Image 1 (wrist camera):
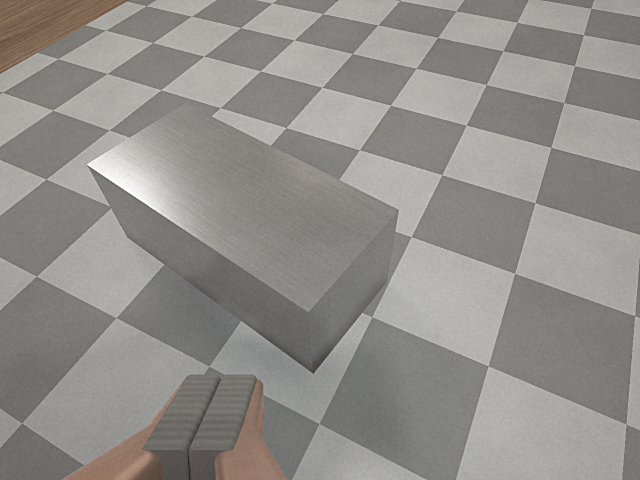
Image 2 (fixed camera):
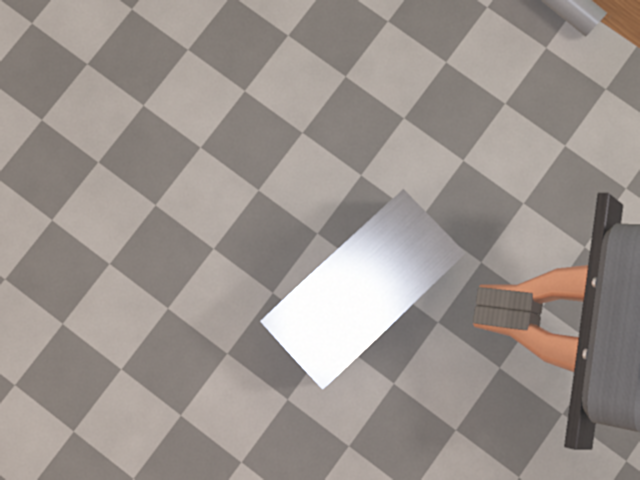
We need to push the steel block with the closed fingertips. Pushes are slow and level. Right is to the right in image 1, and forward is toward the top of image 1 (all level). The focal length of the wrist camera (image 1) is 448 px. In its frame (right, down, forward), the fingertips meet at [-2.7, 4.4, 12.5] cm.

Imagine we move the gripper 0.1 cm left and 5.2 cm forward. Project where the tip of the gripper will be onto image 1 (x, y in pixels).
[239, 251]

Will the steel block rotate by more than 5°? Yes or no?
Yes
